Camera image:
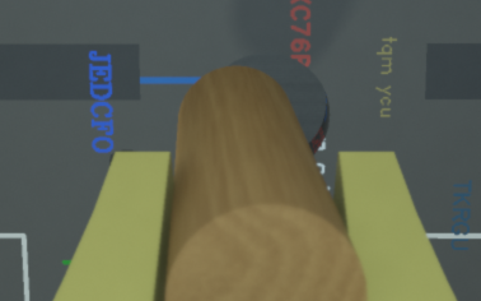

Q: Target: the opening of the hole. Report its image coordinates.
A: [266, 115]

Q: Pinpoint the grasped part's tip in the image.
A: [235, 122]

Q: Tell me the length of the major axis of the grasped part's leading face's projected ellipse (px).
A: 116 px

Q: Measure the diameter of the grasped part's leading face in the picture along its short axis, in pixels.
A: 111 px

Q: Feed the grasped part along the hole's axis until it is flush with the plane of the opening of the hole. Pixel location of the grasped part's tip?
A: [237, 103]

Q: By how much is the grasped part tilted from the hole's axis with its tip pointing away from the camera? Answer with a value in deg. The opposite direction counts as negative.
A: 1

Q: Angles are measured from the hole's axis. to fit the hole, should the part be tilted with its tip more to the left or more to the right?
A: right

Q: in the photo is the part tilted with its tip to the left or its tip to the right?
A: left

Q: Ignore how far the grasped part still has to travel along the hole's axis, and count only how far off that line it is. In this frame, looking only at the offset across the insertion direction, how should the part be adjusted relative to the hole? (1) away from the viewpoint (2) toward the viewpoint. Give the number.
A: 1
